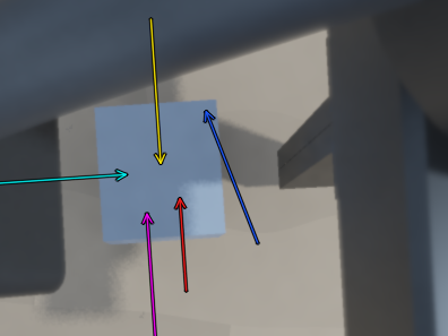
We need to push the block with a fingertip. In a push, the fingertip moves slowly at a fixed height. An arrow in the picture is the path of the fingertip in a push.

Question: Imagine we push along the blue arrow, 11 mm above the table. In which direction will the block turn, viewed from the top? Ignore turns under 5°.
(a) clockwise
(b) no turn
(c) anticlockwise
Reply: c
